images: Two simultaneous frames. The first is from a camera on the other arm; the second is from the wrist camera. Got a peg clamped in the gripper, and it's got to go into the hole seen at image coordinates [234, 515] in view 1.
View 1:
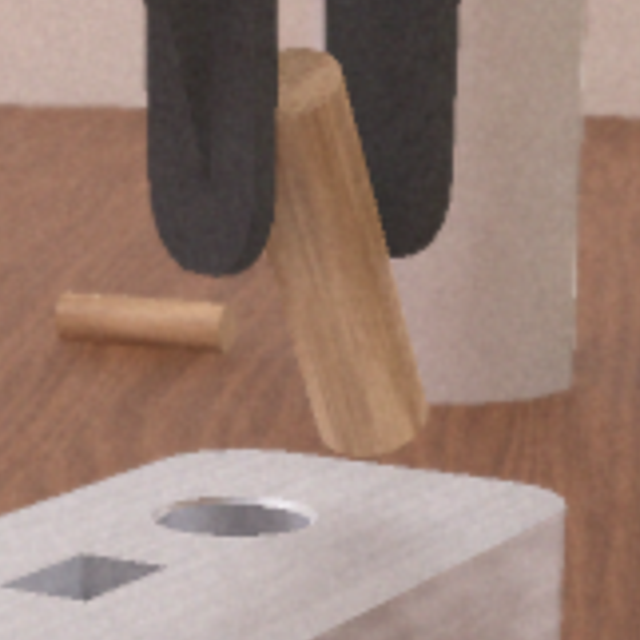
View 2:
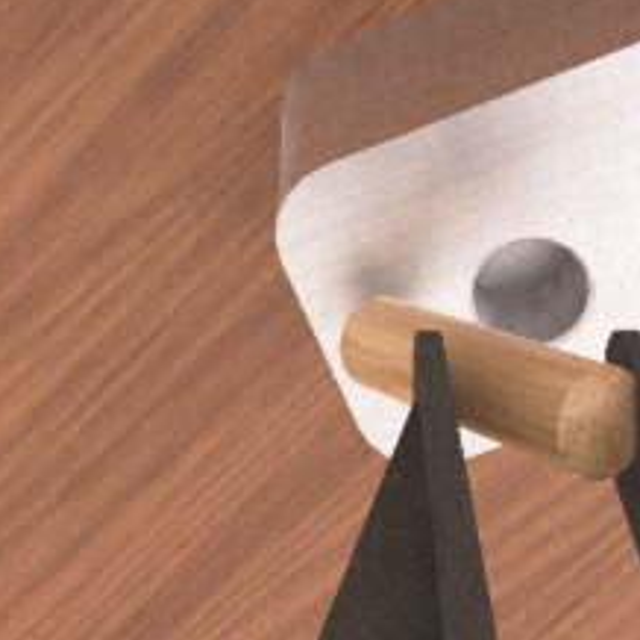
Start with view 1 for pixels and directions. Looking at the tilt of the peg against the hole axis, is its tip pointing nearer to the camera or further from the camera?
further
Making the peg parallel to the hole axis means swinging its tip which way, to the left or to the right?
left
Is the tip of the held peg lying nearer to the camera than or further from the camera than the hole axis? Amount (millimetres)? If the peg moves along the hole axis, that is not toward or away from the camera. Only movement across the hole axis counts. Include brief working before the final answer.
View 1: tip at (373, 417), hole at (234, 515)
View 2: tip at (379, 342), hole at (531, 296)
Let g be the gap along the axis, d the offset away from view 1's camera, and s the offset to the right in view 1
s ≈ 12.5 mm
In view 1 it looks 9.1 mm out along the axis: 0.97 g + 0.24 d - 0.01 s = 9.1
In view 2 it looks -17.7 mm across the axis (right is positive): -0.84 d - 0.55 s = -17.7
Solving: g = 6.3 mm, d = 12.9 mm
=> 12.9 mm further
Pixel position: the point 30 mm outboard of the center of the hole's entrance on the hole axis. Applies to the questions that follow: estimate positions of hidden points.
(235, 174)
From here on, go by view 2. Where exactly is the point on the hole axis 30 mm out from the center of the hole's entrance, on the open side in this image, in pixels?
(577, 440)
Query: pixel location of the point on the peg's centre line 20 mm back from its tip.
(485, 380)
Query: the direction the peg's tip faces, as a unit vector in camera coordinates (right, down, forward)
[-0.51, -0.05, 0.86]
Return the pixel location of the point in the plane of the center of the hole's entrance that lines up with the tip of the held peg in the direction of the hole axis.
(376, 316)
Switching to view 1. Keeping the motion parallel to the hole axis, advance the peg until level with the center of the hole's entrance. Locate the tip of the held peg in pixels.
(372, 483)
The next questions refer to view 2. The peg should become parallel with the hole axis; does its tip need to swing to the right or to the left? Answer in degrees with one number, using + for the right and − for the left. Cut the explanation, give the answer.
+32
